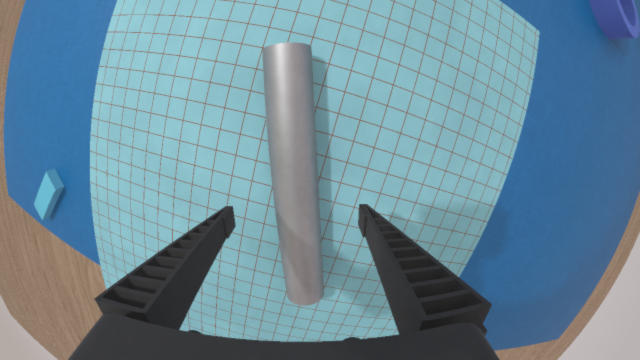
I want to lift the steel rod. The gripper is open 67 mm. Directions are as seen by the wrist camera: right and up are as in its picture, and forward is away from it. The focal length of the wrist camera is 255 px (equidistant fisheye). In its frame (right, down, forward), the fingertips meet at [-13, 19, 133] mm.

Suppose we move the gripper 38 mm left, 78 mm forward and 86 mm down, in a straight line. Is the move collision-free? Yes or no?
No
